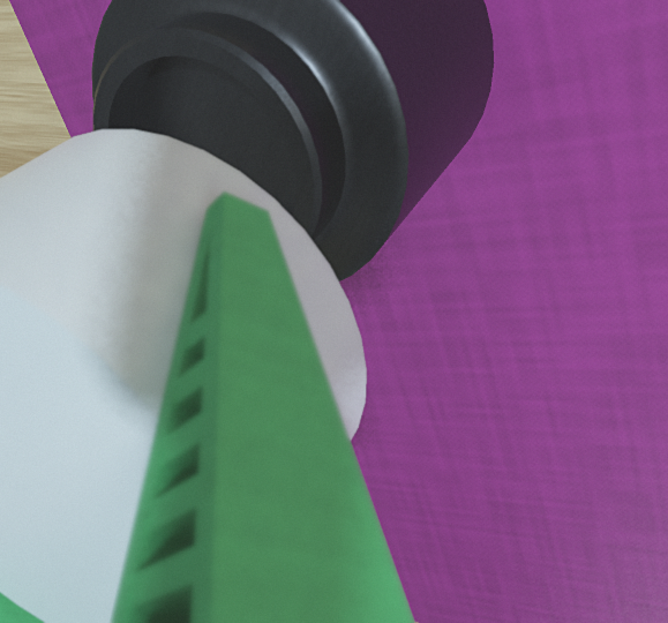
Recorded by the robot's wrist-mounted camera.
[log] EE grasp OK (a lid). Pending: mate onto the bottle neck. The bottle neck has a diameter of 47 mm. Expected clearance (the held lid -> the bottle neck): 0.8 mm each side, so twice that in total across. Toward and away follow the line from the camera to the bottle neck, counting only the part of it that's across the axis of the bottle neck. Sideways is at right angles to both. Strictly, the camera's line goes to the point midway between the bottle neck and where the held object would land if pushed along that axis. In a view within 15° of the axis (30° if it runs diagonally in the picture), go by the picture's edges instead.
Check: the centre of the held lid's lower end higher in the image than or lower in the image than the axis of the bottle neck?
lower
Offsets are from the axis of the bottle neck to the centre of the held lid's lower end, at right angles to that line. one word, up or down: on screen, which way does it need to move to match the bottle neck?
up
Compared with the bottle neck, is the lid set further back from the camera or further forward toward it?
Further forward
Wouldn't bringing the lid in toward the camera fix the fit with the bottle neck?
No
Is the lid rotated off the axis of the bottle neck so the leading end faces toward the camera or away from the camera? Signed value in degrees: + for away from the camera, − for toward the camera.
0.0
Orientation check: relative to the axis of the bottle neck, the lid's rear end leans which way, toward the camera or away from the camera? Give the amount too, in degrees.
0.0 degrees
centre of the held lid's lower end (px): [176, 325]
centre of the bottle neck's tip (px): [197, 166]
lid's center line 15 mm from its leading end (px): [102, 396]
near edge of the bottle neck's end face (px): [277, 93]
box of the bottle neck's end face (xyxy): [94, 36, 313, 279]
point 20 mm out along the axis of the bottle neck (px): [128, 217]
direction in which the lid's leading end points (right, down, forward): [0.47, -0.52, 0.71]
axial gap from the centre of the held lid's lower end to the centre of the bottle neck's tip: 41.0 mm
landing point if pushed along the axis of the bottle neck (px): [318, 190]
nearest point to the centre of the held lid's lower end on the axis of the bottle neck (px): [36, 284]
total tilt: 0.0 degrees
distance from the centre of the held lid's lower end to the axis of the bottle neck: 23.4 mm
